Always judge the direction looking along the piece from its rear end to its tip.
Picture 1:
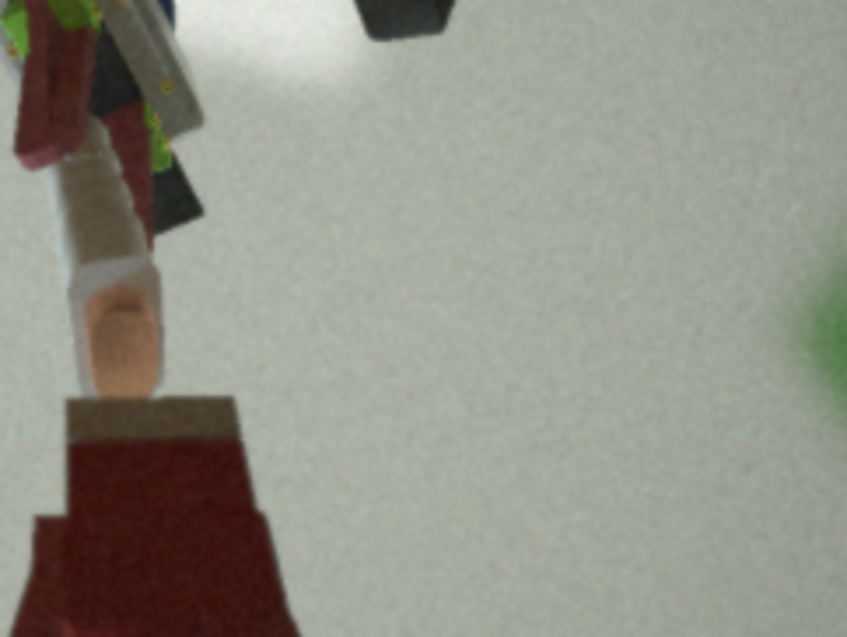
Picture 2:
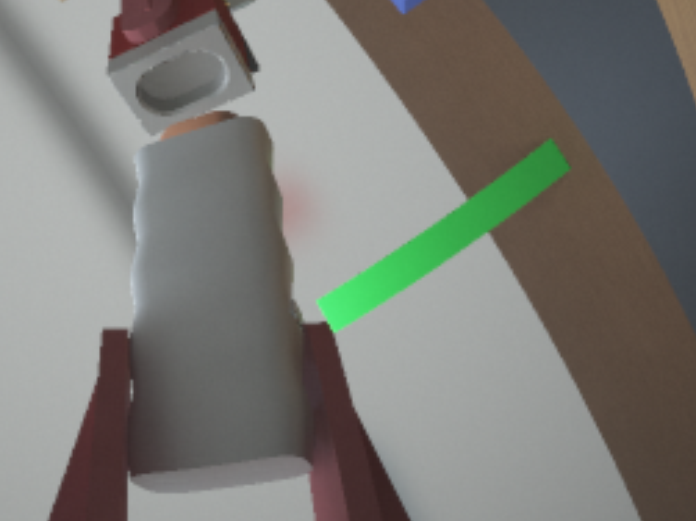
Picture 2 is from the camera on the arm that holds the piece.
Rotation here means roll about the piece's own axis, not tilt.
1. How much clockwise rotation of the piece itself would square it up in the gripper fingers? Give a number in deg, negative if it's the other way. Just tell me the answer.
23
